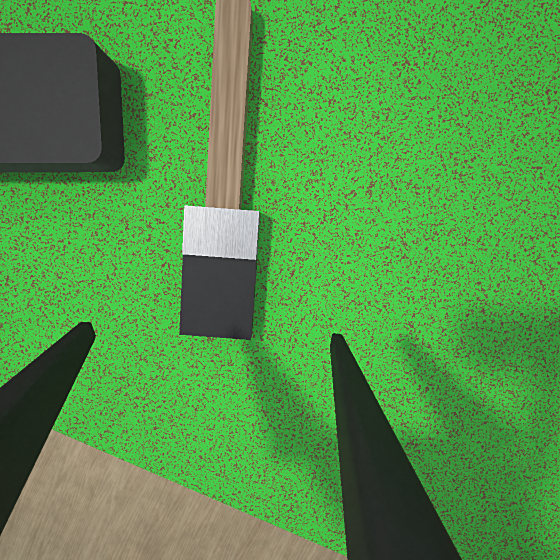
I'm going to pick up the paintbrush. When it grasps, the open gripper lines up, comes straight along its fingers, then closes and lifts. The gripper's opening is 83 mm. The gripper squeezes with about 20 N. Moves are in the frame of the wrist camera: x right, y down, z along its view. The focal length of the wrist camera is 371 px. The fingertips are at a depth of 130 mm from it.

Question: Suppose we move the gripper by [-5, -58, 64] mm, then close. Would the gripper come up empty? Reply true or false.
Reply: true

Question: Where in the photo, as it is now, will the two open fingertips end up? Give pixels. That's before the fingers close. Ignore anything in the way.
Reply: [146, 202] and [305, 210]

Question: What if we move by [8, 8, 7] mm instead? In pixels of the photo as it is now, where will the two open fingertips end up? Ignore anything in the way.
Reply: [123, 348] and [349, 359]

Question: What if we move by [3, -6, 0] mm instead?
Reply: [101, 311] and [338, 322]

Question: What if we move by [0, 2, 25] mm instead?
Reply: [123, 326] and [322, 335]

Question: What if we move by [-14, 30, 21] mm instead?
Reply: [86, 396] and [290, 405]
